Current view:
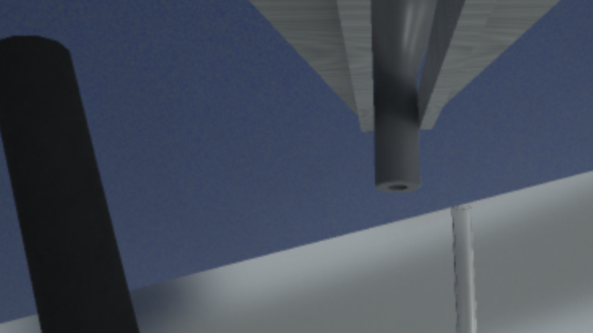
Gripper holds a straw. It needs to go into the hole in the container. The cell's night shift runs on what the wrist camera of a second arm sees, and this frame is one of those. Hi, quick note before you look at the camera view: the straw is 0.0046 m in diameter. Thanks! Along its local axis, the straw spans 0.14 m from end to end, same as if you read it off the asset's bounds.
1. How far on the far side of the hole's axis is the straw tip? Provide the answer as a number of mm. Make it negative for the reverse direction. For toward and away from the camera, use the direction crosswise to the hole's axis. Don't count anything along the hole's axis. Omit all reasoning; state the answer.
-25
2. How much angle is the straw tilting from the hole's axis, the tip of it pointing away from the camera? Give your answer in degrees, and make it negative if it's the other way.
0
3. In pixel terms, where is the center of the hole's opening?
[397, 187]
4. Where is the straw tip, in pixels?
[461, 208]
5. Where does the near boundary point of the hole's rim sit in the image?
[397, 185]
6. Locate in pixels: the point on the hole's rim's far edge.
[398, 190]
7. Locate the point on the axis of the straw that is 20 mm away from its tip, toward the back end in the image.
[465, 293]
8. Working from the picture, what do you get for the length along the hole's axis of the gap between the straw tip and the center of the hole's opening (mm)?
12 mm
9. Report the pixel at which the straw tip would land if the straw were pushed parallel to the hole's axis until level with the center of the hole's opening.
[459, 160]
